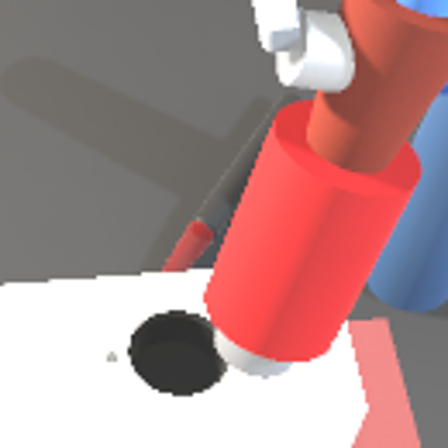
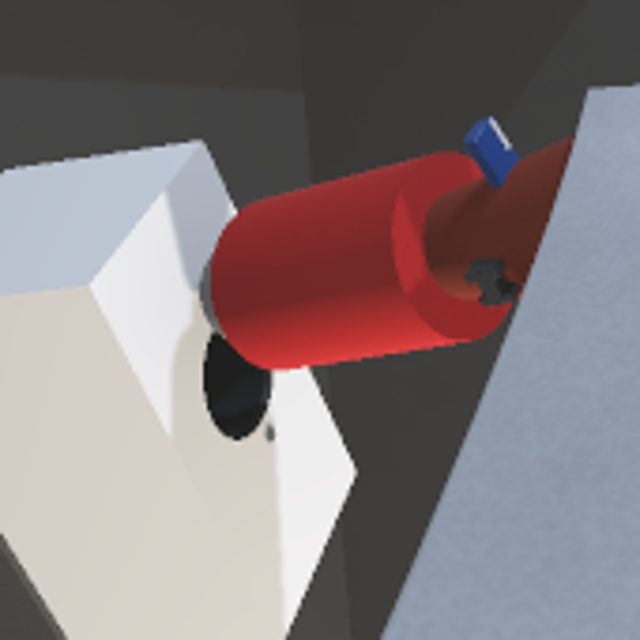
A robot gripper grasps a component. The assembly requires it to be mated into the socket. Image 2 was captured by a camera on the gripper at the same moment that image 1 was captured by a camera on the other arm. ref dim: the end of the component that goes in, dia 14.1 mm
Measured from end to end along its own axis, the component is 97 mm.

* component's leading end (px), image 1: [253, 350]
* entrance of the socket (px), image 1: [179, 352]
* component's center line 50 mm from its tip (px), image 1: [373, 92]
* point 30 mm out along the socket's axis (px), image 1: [199, 241]
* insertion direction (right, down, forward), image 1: [-0.03, 0.46, 0.89]
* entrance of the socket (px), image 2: [239, 373]
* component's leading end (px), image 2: [239, 291]
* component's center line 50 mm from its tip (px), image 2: [516, 232]
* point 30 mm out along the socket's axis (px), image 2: [434, 355]
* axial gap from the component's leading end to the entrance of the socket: 3.6 mm
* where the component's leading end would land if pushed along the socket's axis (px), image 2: [217, 293]
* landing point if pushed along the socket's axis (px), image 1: [249, 361]

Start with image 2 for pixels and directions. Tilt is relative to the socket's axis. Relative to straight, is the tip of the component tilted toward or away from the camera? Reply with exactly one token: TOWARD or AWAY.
AWAY

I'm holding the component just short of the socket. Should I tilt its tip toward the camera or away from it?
Toward the camera.

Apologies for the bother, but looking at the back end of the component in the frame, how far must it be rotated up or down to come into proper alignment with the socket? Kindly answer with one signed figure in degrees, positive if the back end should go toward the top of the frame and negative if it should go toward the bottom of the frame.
-3°

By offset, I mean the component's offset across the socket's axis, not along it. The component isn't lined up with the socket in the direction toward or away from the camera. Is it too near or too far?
Too near

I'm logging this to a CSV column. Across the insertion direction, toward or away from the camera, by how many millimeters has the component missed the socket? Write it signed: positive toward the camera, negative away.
5.0
